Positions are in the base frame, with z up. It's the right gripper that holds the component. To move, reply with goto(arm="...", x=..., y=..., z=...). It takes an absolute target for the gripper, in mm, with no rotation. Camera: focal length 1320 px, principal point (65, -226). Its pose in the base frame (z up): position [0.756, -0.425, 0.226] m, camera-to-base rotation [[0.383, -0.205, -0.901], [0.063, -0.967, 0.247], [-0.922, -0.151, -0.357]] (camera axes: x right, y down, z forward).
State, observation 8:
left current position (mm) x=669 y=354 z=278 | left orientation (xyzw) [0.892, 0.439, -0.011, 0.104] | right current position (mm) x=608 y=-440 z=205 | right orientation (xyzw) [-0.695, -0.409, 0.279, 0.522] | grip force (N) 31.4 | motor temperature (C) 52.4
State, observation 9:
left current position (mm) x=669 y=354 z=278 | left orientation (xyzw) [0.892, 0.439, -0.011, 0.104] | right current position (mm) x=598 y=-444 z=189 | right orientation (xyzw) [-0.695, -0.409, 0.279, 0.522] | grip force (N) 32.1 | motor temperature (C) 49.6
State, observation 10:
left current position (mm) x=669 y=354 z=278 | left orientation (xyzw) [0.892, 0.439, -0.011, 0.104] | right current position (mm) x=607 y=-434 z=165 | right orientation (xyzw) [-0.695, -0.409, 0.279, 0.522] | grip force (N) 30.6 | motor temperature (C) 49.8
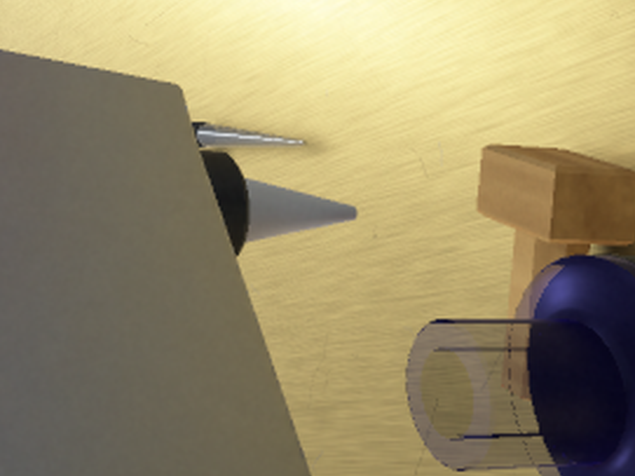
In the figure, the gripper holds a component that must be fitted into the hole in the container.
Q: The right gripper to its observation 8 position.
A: goto(arm="right", x=608, y=-440, z=205)
